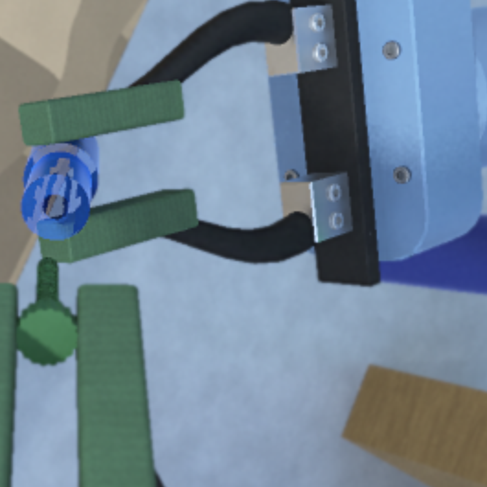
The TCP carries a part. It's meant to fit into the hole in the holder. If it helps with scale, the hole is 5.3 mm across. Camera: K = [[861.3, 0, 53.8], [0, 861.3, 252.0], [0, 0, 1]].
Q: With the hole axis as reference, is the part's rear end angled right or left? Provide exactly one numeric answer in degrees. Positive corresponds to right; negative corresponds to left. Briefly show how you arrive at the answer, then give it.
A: Tip at [47, 266]
20 mm back along its center line: [47, 311]
If it were straight, that would be at [39, 312]
The difference has a component of 7.5 px right
At about 6.26 px/mm, that's 7.5 / 6.26 = 1.2 mm
Its rear end leans asin(1.2 / 20) = 3° that way, so its tip points left
So: 3

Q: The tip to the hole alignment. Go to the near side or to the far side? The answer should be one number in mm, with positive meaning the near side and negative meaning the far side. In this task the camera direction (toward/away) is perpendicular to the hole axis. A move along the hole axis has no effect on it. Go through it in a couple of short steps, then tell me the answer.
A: Tip at [47, 266], hole at [55, 207]
Gap along the axis ≈ 23.2 mm
Pushed straight in, it lands at [55, 225]
Its miss has a component of 17.5 px to the far side
Scale that way ≈ 4.61 px/mm
Offset = 17.5 / 4.61 = 3.8 mm
So: 3.8
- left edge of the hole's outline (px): [42, 205]
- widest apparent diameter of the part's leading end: 21 px
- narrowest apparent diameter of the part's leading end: 20 px
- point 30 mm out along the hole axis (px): [45, 260]
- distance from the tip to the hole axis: 3.9 mm
